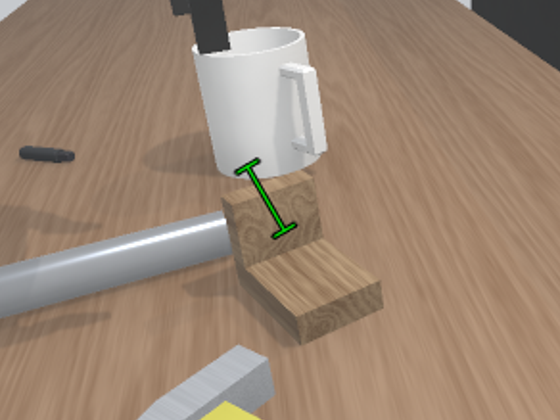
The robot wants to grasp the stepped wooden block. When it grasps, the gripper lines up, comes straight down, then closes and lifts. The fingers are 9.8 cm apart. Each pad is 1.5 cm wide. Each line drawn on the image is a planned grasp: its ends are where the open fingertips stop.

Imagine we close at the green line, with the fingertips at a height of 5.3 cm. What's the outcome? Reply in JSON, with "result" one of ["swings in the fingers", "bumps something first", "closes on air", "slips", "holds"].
{"result": "holds"}
